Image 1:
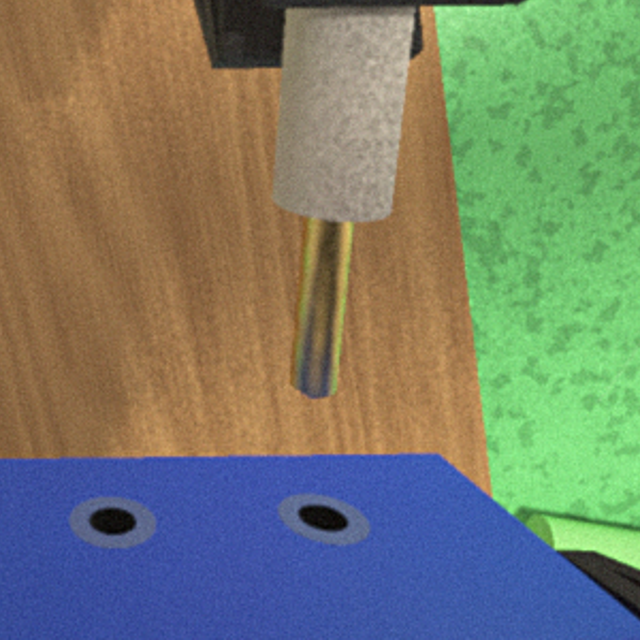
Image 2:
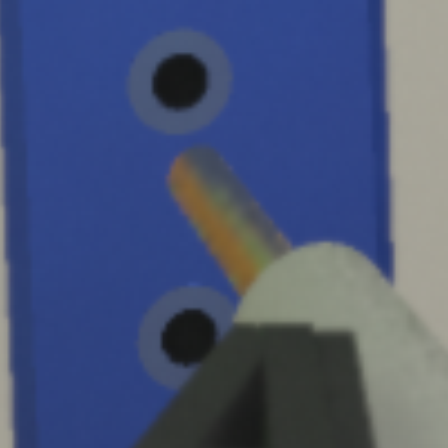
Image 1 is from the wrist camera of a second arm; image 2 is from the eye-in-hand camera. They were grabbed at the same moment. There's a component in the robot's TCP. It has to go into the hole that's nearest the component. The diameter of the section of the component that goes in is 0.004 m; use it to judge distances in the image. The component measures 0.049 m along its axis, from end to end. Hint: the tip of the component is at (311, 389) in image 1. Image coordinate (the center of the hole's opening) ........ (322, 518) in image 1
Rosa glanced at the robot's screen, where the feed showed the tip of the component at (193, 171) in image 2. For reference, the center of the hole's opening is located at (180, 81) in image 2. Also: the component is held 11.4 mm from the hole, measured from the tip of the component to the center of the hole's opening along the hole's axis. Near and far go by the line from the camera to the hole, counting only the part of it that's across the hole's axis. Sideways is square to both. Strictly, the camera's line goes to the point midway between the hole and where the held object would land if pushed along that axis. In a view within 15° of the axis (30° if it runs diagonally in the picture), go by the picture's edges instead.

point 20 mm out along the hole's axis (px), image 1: (323, 298)
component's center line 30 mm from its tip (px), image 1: (343, 62)
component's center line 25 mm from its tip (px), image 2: (371, 416)
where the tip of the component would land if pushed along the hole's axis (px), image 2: (171, 93)
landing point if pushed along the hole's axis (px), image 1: (311, 514)
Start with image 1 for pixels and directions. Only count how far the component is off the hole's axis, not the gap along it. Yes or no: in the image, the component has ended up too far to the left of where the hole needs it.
Yes
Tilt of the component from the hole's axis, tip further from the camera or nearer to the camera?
further
